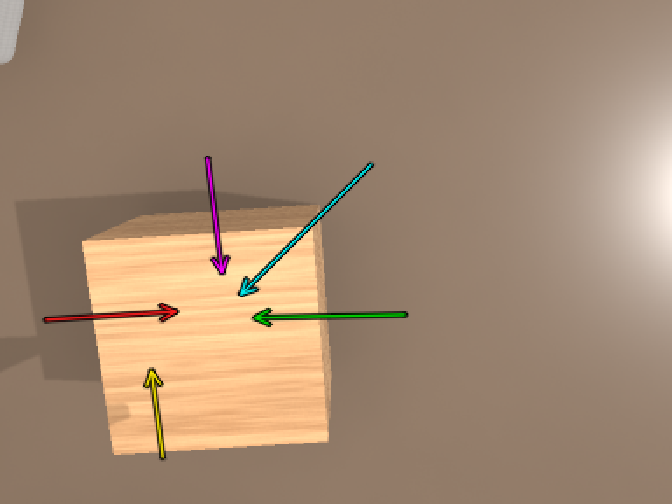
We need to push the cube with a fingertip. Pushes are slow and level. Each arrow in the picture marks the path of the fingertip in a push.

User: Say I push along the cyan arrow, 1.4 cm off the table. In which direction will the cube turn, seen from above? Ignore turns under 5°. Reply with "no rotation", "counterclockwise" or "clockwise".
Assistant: counterclockwise
